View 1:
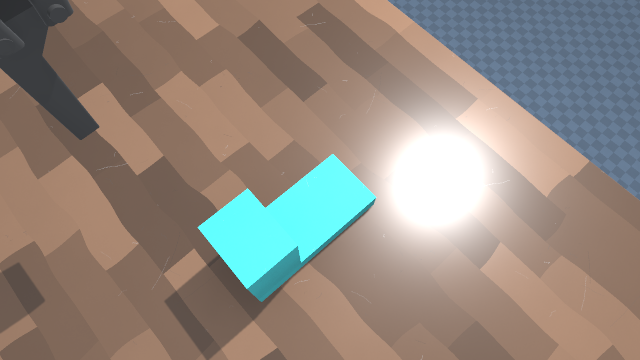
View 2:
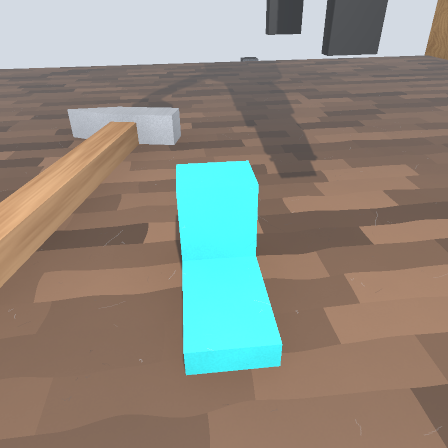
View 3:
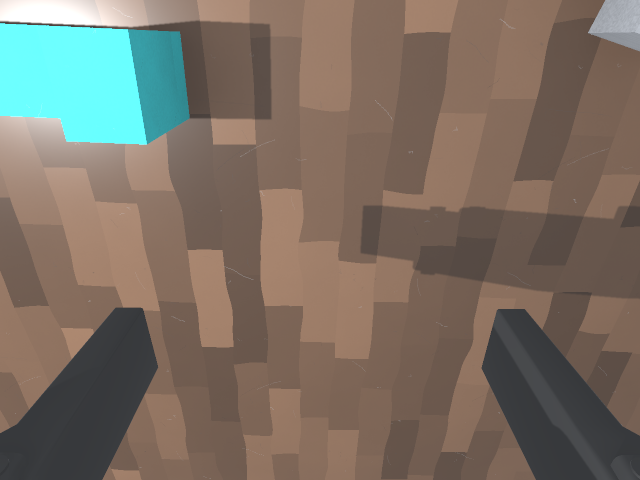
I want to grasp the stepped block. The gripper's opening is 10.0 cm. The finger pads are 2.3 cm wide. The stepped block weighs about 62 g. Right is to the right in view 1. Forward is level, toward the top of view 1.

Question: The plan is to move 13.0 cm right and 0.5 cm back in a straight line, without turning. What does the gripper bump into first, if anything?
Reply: Nothing
